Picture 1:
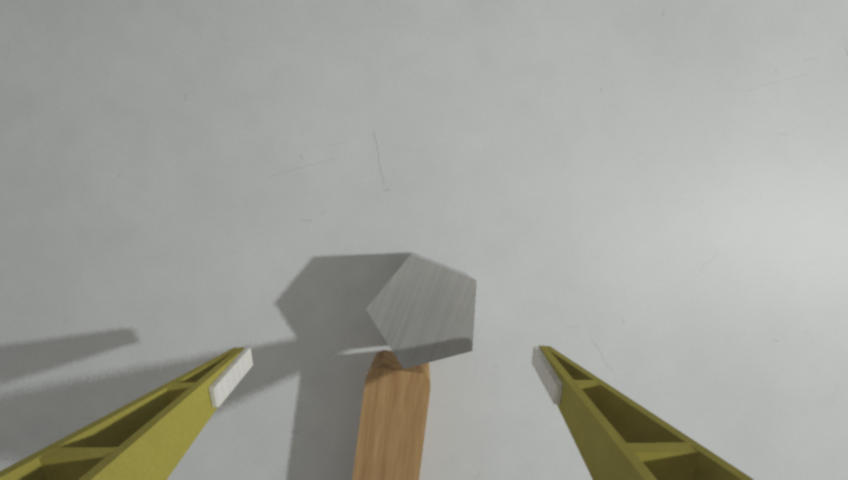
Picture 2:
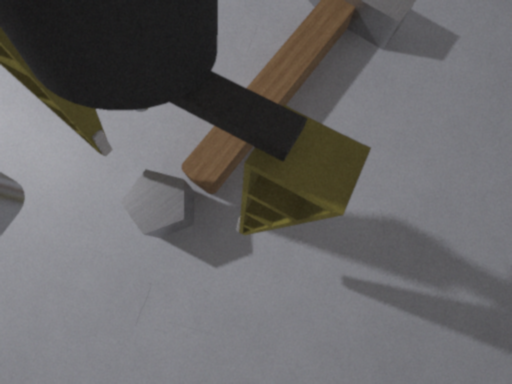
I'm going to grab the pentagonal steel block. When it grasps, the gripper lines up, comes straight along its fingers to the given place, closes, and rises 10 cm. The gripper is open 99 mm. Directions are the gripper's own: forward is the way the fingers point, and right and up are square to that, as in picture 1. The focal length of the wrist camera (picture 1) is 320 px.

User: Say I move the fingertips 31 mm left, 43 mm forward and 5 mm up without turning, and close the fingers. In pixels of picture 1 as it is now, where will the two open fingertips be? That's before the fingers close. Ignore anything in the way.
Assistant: [231, 293] and [437, 292]

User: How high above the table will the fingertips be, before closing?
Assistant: 9 mm

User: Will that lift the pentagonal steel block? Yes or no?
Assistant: No
